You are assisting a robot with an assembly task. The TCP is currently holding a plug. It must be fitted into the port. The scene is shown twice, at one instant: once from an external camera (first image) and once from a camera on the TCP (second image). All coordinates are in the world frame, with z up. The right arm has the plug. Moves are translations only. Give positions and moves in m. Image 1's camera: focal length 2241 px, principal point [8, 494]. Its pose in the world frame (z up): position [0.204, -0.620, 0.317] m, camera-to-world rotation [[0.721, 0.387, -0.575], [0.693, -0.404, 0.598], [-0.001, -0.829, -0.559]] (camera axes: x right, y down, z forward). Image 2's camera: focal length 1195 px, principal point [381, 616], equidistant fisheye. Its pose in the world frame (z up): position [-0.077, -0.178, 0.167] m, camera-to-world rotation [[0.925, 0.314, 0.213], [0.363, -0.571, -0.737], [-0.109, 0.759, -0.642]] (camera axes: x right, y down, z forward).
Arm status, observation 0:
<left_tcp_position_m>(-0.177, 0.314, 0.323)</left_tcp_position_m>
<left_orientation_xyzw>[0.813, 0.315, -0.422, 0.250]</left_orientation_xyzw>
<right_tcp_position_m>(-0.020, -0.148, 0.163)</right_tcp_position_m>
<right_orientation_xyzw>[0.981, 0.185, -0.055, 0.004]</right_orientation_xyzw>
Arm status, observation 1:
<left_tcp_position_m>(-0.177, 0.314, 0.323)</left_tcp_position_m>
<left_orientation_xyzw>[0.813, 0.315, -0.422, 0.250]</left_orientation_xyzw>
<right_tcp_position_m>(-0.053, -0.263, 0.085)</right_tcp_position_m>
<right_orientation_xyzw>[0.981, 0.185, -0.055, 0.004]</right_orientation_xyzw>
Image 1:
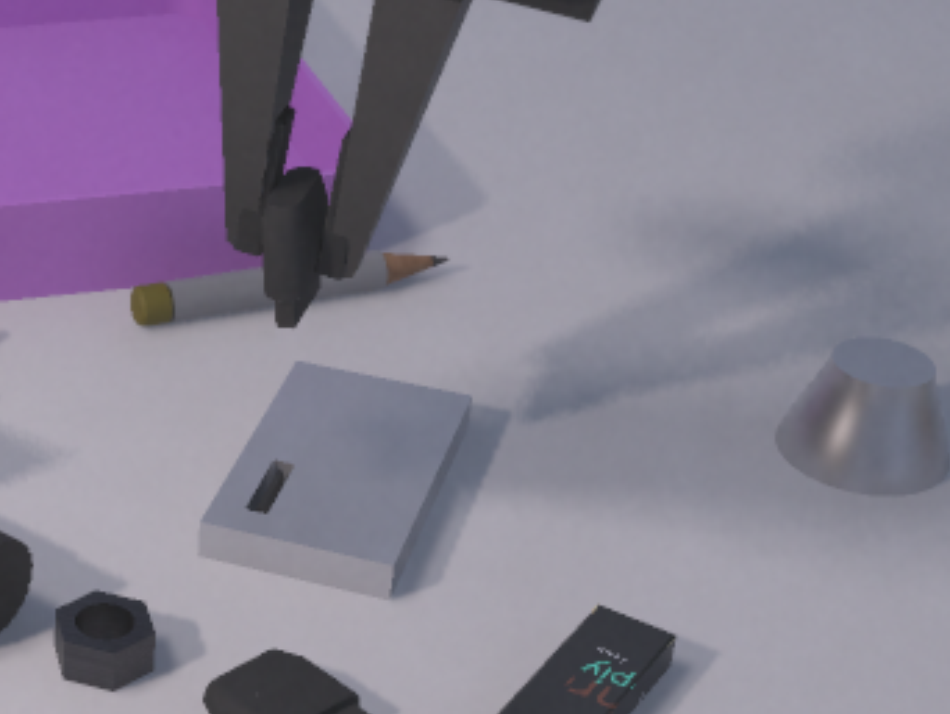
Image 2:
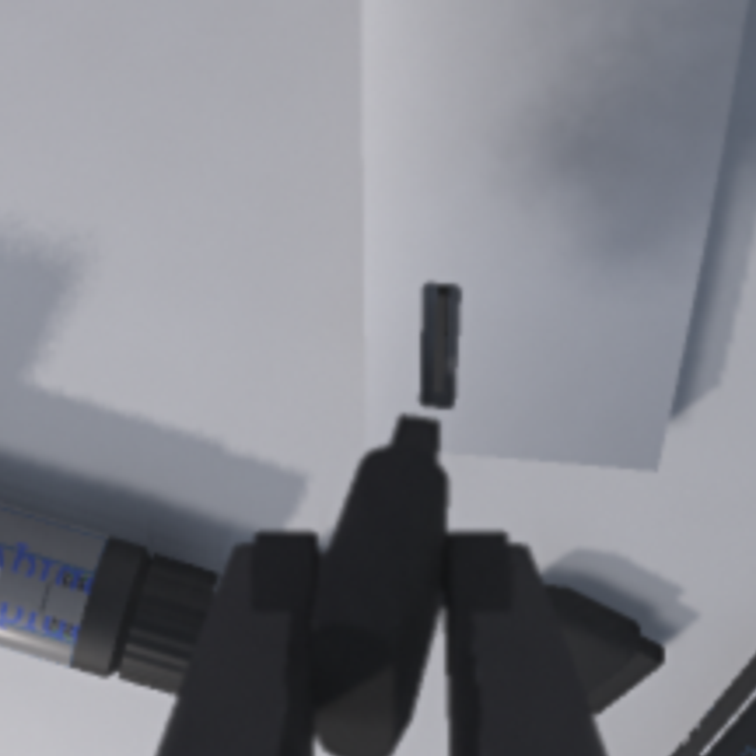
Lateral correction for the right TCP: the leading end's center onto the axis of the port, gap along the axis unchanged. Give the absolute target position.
(-0.049, -0.274, 0.085)

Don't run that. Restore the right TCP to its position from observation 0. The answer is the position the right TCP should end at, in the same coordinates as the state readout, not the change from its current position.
(-0.020, -0.148, 0.163)

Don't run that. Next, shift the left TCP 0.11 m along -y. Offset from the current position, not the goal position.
(0.000, -0.110, 0.000)
